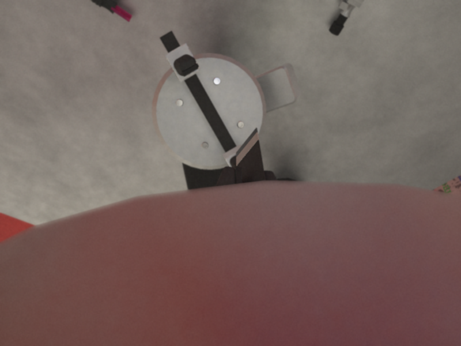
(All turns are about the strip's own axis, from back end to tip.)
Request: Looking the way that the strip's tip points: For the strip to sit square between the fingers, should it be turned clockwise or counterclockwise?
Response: Counterclockwise

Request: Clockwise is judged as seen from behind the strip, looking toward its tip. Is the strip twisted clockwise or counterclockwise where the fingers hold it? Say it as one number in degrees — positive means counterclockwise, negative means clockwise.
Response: -29
